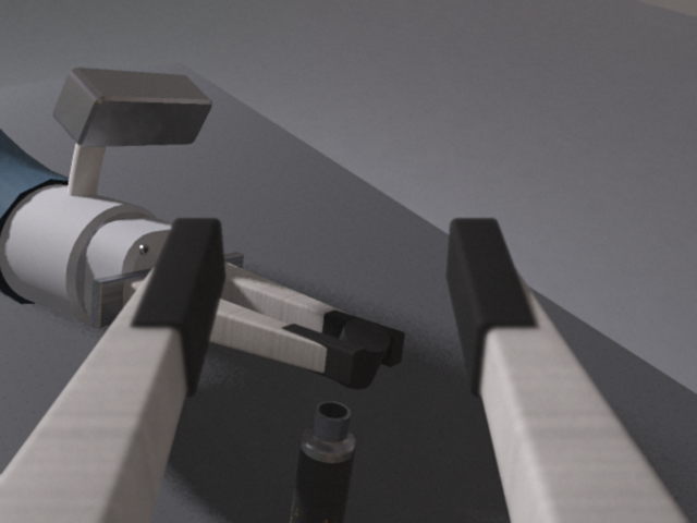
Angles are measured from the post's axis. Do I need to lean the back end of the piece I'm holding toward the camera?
No.
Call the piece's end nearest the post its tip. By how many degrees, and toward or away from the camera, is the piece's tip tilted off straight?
12 degrees, away from the camera.
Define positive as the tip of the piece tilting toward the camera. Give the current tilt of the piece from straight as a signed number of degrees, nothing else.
-12
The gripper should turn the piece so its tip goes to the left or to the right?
So the tip goes to the right.
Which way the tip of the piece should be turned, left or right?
It should be turned to the right.
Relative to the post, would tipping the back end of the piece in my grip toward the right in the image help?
No
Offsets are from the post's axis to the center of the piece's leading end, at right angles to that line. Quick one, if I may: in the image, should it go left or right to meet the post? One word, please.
left
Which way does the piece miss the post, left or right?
right
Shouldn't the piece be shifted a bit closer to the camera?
Yes
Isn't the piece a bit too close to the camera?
No
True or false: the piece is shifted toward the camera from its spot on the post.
False
